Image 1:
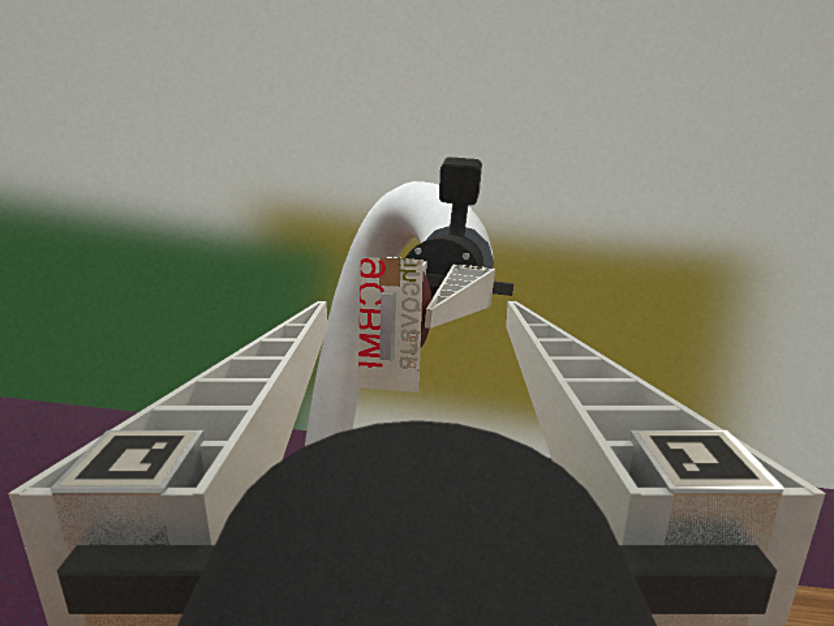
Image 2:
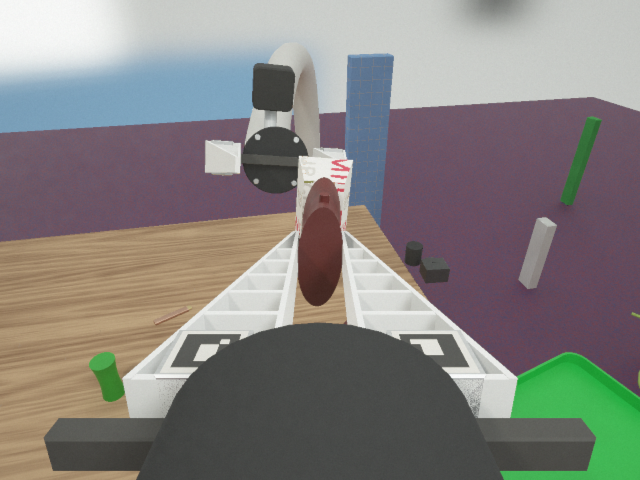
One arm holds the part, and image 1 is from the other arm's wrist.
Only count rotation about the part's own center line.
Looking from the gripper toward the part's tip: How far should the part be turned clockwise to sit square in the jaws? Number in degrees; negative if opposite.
-4

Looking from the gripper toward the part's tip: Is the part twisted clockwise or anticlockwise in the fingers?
Clockwise

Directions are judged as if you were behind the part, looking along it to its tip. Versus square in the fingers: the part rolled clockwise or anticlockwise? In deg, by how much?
Clockwise, 4°
